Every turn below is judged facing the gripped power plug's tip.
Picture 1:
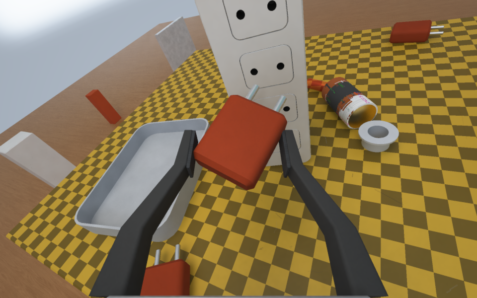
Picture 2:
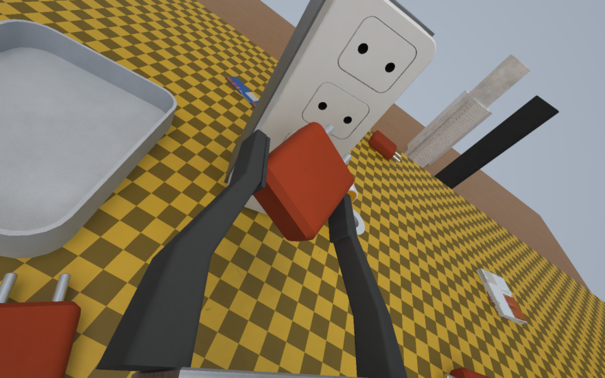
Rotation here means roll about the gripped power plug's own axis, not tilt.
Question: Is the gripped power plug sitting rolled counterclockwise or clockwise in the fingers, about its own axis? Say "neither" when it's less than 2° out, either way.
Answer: Clockwise
